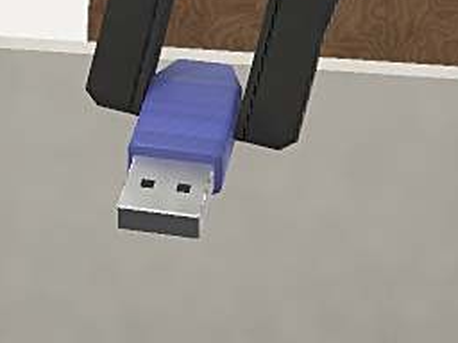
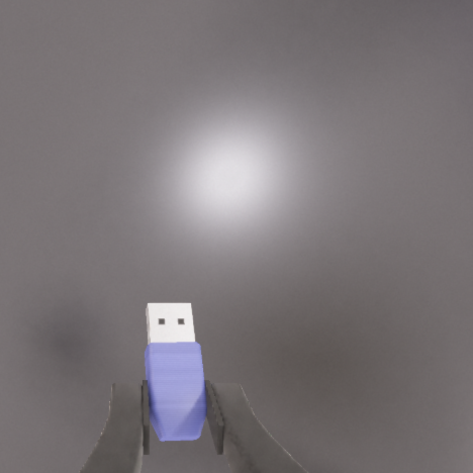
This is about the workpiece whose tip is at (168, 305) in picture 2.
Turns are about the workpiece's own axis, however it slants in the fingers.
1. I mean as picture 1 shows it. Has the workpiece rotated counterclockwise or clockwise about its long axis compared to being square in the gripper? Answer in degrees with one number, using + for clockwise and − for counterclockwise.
-7
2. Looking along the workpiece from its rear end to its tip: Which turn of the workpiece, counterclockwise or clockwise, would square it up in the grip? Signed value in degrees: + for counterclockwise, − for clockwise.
+7
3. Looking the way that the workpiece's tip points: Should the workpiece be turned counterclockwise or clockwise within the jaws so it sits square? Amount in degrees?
Counterclockwise, 7°
